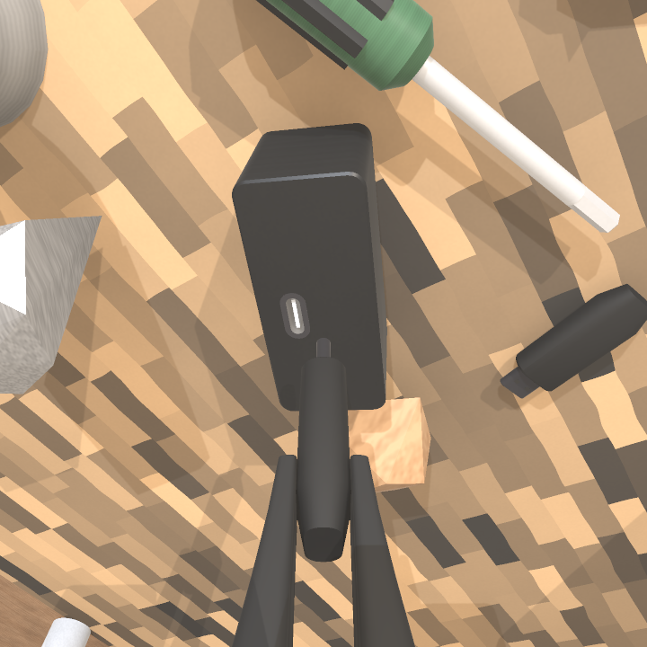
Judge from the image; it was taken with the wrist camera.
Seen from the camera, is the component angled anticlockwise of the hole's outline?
No
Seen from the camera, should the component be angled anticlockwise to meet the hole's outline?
Yes
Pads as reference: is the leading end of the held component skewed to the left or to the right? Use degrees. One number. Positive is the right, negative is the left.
0
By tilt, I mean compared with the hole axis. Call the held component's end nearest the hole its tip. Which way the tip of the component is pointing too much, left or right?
It points too much to the left.
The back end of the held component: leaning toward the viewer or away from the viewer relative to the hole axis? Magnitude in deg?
away, 2°
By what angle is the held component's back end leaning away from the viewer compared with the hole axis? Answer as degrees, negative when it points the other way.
+2
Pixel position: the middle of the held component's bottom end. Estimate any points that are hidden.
x=323, y=354
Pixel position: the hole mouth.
x=295, y=316
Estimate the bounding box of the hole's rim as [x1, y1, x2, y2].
[285, 298, 304, 333]
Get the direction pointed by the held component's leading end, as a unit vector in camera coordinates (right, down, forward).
[0.00, -0.64, 0.77]
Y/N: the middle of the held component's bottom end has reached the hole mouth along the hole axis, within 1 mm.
no
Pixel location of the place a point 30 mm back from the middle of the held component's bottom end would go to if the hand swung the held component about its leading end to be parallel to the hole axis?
x=302, y=490
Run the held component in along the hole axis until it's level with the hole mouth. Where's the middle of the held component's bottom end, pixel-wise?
x=328, y=319
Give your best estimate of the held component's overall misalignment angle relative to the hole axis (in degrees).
7°
